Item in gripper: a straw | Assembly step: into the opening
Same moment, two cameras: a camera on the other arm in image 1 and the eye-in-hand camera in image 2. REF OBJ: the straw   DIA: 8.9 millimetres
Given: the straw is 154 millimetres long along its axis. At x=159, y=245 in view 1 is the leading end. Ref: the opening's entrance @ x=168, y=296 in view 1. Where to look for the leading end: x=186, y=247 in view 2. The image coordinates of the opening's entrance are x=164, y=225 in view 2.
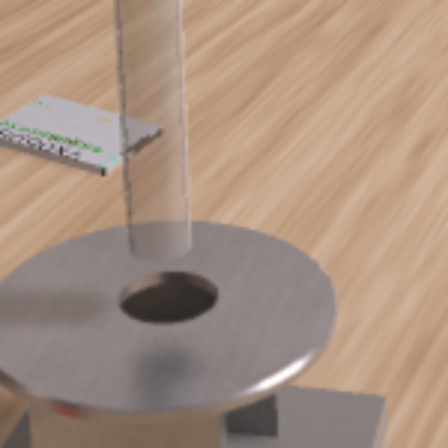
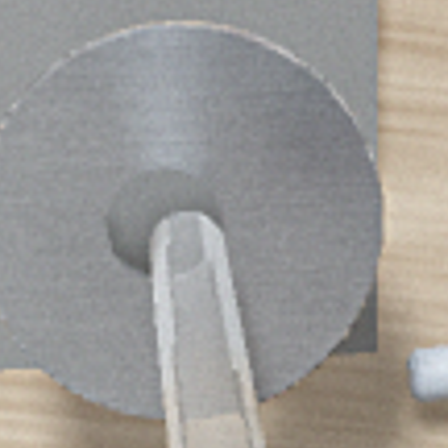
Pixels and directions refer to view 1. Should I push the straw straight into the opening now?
Not yet. Move the straw 2 mm to the far side. Then slide it straight in.
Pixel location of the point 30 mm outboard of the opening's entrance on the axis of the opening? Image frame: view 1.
x=159, y=101
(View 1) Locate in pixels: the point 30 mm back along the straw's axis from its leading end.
x=149, y=42
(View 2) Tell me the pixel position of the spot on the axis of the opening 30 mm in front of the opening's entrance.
x=173, y=301
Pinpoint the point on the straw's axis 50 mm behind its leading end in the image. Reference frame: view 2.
x=209, y=395
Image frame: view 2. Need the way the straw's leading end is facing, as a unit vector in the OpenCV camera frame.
[-0.06, -0.40, 0.92]
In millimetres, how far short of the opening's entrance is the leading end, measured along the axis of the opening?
9 mm
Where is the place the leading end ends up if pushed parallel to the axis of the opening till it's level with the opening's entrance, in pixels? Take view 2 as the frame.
x=183, y=225
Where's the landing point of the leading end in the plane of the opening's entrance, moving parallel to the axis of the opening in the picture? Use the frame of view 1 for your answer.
x=162, y=305
